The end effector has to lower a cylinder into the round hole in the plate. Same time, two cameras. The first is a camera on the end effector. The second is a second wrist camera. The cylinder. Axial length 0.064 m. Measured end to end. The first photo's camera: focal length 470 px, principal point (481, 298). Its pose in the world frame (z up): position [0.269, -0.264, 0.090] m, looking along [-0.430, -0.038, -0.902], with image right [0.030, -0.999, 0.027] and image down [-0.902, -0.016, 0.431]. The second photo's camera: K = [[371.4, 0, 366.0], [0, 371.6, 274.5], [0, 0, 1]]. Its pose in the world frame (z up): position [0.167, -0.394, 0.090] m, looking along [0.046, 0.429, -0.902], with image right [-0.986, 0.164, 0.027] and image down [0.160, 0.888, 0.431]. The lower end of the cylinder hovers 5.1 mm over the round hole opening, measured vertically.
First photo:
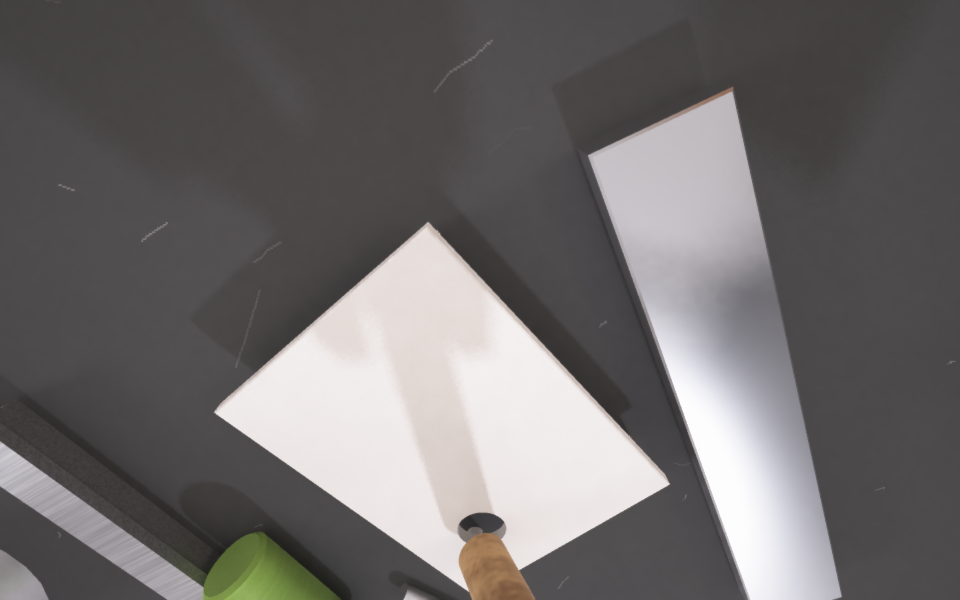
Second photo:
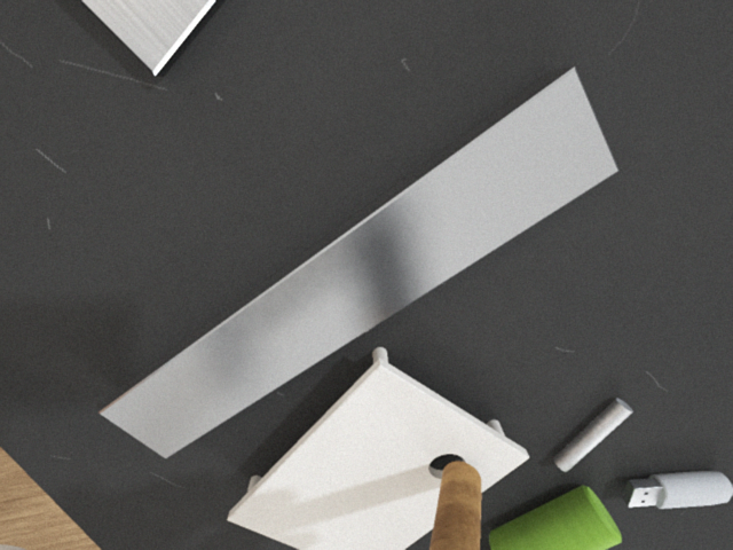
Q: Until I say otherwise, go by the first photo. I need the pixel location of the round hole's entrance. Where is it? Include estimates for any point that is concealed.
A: (481, 529)

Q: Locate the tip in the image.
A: (482, 556)

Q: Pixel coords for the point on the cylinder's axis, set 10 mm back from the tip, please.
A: (494, 581)

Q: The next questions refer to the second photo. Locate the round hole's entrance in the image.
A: (447, 466)

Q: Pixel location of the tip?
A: (461, 478)

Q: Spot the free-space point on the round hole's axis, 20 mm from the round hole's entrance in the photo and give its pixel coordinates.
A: (461, 524)

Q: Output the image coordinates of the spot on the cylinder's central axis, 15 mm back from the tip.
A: (458, 512)

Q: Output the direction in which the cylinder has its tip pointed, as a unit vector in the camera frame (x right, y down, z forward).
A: [0.31, -0.20, 0.93]

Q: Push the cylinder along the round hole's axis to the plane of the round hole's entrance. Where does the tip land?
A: (458, 465)

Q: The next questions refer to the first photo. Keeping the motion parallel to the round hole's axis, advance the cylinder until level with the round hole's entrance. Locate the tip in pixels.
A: (481, 539)

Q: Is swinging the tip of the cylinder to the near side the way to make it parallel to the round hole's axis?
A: Yes

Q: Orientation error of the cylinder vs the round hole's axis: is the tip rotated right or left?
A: Left

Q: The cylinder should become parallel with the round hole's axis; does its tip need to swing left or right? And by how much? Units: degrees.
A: Right, 16.8 deg

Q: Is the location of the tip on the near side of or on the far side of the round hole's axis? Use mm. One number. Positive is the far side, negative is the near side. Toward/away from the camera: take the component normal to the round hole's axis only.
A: +3.9

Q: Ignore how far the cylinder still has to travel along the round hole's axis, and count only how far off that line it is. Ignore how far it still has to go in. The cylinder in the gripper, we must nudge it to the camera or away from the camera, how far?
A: To the camera, 3.9 mm.

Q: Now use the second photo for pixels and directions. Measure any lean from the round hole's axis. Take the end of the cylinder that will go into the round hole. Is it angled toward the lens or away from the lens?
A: Away from the lens
